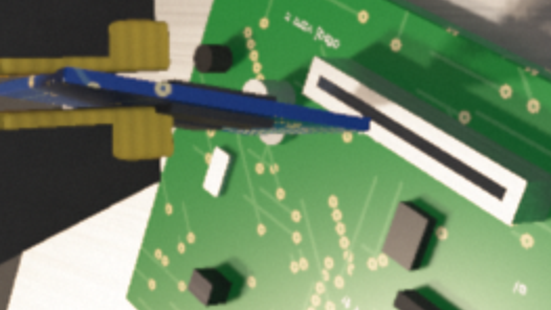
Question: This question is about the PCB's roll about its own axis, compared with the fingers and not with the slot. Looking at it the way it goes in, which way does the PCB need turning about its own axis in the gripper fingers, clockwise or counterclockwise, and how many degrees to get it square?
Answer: 2.2° clockwise
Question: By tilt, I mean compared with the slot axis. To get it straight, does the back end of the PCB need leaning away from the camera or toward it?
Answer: Toward the camera
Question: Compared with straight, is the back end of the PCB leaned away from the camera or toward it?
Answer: Away from the camera
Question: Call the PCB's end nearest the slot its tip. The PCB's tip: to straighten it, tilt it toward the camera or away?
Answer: Away, by 18.4°.
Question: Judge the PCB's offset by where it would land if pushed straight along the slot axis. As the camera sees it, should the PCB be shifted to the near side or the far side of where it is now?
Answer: the near side
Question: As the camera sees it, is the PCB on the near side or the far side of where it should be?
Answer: the far side
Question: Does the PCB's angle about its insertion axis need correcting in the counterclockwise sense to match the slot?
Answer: No.
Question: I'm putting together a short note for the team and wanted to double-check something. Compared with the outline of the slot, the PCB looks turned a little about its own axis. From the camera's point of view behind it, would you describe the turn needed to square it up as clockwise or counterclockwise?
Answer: Clockwise
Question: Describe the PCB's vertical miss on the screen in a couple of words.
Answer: Too far up
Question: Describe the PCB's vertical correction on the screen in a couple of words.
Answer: Move it down
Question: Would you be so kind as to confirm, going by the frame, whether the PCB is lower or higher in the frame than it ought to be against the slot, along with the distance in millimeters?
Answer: Higher, 1 mm
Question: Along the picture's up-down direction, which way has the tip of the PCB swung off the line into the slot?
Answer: Downward
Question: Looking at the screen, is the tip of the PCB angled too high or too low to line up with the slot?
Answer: Too low
